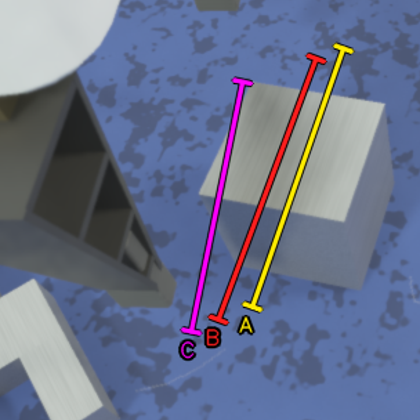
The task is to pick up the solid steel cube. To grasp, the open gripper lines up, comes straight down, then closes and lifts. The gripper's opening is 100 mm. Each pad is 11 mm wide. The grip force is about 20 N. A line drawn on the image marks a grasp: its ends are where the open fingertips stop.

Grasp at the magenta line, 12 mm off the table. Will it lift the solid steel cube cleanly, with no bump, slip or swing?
No.
